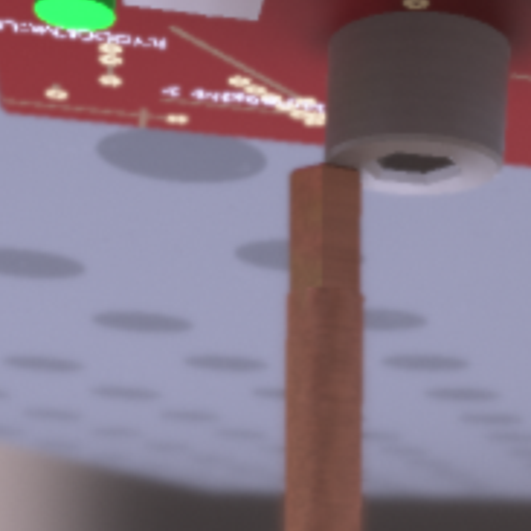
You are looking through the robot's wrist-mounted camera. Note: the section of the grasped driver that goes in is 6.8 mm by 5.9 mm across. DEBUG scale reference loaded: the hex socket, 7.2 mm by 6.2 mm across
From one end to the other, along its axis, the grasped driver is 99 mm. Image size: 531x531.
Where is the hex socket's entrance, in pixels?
(412, 169)
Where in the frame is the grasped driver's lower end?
(326, 174)
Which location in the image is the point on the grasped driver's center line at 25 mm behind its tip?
(323, 476)
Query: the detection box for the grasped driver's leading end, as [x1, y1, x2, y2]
[295, 162, 357, 185]
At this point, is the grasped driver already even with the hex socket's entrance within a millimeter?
yes
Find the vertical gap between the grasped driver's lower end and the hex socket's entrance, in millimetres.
0 mm
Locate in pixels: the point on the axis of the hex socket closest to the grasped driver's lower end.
(412, 172)
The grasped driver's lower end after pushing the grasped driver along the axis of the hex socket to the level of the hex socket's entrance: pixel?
(326, 170)
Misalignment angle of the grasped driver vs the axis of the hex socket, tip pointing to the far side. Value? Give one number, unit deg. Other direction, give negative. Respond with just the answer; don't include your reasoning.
1
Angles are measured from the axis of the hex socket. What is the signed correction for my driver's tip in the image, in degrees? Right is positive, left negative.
2°
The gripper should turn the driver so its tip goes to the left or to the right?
So the tip goes to the right.
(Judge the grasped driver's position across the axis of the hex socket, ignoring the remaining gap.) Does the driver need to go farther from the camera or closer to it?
Closer to the camera, by 1 mm.
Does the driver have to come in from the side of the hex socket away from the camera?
Yes
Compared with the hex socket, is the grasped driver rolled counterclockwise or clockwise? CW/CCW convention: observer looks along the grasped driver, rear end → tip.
clockwise
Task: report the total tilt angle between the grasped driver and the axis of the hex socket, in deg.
2°
